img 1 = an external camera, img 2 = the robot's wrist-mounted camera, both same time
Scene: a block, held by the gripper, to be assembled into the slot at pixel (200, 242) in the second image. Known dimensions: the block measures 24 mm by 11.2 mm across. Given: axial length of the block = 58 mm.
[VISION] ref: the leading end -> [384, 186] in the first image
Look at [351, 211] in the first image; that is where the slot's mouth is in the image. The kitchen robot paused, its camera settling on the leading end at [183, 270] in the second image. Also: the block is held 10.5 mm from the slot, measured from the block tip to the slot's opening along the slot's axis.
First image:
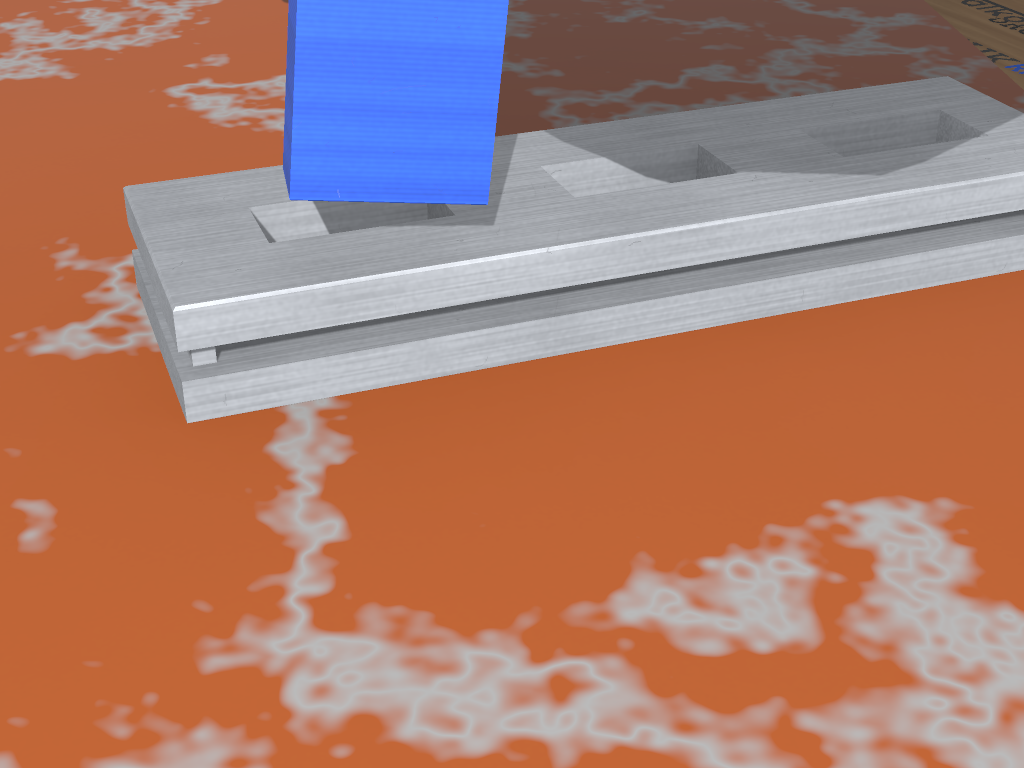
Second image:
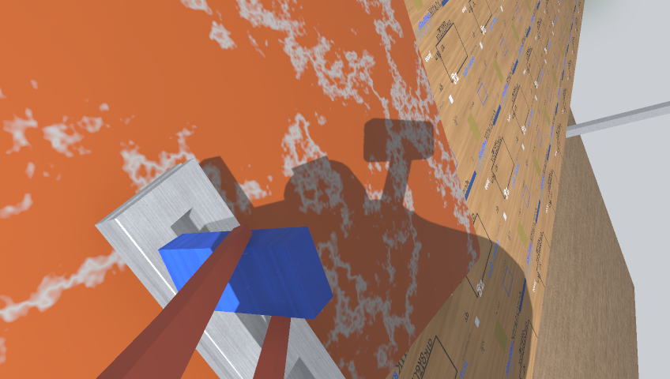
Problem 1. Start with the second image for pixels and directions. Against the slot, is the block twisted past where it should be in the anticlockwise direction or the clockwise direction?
clockwise
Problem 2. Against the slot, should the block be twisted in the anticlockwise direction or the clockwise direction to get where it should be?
anticlockwise
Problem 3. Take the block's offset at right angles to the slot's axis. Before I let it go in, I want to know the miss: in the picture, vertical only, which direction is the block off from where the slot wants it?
Down
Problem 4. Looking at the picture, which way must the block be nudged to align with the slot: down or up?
Up
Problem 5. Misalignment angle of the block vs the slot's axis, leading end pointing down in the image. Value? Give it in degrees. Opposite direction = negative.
-6
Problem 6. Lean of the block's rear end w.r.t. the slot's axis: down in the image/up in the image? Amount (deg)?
Down, 6 deg
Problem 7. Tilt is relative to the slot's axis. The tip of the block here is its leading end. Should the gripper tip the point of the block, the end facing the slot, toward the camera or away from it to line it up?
Away from it
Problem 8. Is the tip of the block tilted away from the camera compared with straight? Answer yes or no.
no
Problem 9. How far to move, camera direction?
15.7 mm away from the camera.
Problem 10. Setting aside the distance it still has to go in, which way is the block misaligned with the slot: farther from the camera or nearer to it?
Nearer
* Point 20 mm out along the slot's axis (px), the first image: [342, 69]
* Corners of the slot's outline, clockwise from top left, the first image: [248, 207], [426, 182], [455, 215], [269, 243]
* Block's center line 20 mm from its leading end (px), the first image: [395, 25]
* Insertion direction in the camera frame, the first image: [0.00, 0.87, 0.49]
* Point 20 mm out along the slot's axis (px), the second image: [231, 235]
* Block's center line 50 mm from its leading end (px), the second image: [289, 272]
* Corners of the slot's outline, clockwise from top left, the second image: [170, 226], [192, 207], [227, 256], [208, 277]
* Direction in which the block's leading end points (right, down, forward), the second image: [-0.82, 0.10, 0.57]
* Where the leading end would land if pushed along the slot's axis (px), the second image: [167, 272]
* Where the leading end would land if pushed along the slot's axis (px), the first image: [387, 264]
